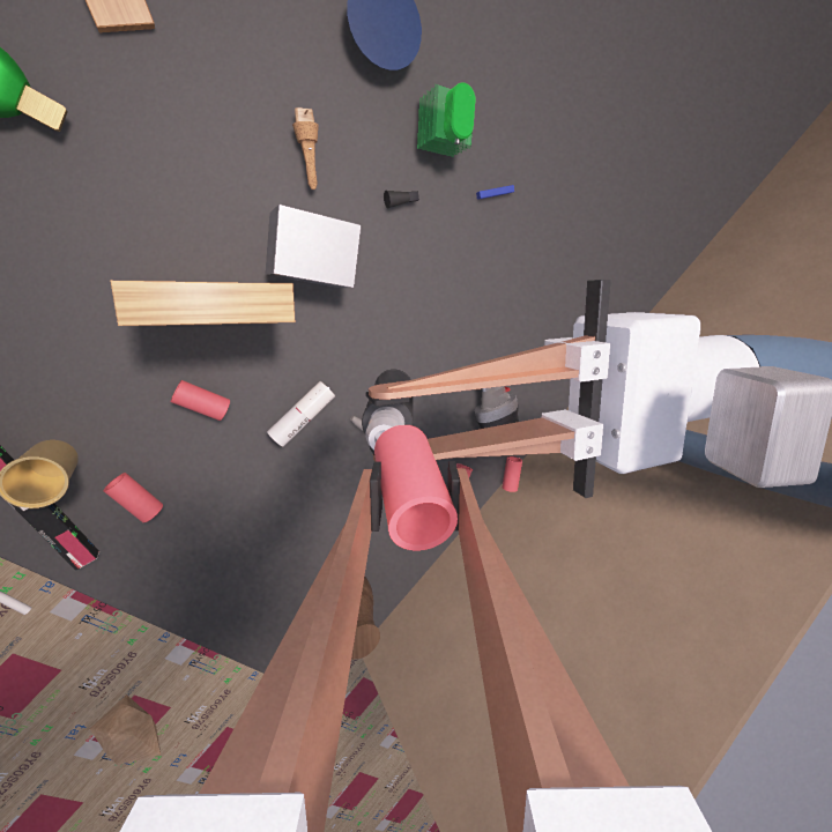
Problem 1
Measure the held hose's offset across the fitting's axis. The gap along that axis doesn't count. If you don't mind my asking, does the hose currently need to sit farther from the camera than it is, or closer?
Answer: farther

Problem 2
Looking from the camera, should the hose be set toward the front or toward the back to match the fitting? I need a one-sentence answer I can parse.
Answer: It should be set toward the back.

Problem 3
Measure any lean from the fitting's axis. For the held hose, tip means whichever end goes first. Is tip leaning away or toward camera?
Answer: toward

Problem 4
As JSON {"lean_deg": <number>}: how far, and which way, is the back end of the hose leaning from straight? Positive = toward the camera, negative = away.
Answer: {"lean_deg": -10}

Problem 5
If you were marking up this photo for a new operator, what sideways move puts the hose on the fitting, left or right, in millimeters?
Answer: Left, 7 mm

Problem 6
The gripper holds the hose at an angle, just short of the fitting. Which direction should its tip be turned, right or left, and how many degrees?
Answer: Right, 12 degrees

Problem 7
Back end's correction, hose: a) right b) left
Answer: b
